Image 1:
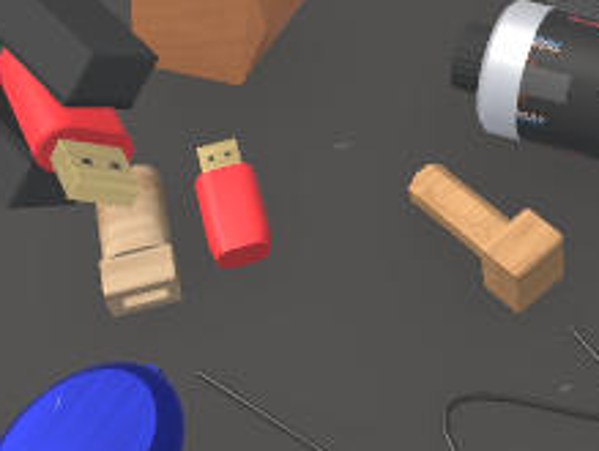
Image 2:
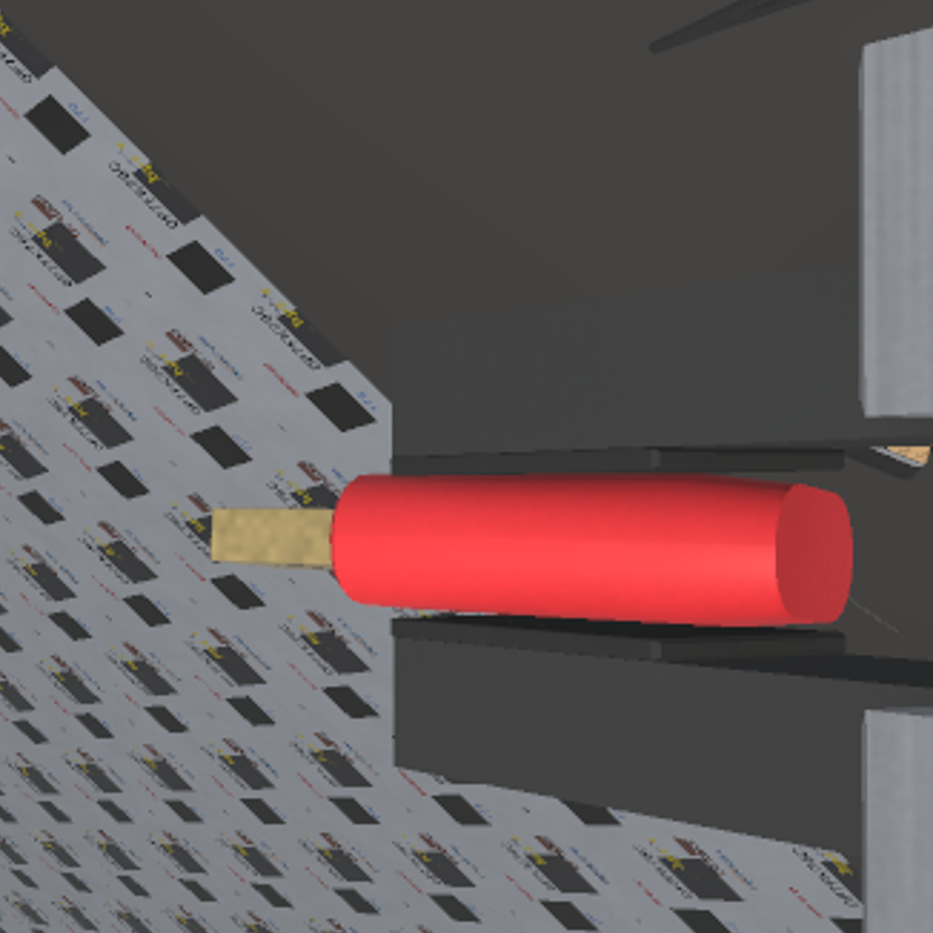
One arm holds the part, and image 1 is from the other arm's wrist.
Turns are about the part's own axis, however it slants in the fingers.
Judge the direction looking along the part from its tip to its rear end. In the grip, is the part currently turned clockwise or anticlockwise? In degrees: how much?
anticlockwise, 5 deg
